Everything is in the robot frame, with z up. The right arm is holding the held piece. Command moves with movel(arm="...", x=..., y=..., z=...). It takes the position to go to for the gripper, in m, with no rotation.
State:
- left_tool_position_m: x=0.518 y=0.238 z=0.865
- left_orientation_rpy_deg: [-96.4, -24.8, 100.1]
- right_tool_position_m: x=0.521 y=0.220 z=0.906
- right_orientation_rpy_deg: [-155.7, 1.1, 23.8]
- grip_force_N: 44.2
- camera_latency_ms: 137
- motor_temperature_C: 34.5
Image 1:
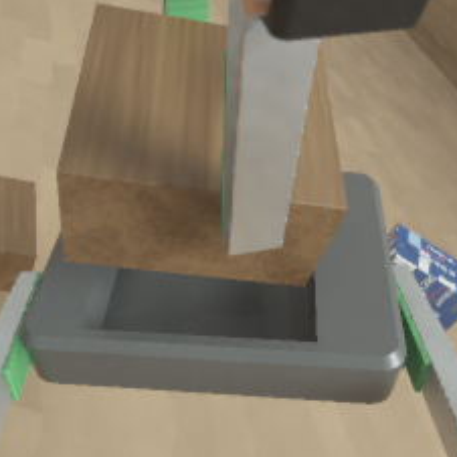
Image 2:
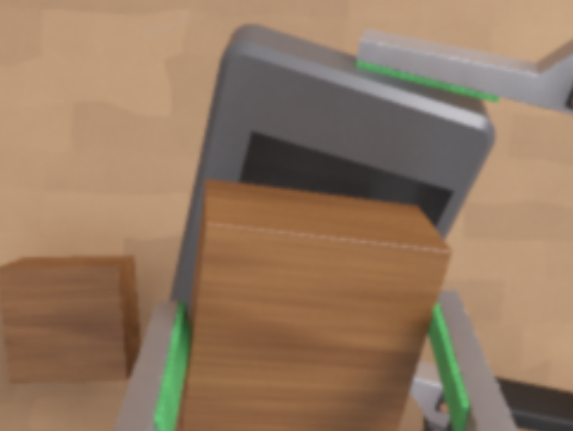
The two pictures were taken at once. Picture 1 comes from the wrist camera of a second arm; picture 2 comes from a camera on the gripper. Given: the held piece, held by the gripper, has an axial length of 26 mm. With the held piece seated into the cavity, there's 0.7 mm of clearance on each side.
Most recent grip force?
44.2 N
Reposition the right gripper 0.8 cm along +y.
movel(arm="right", x=0.521, y=0.228, z=0.906)
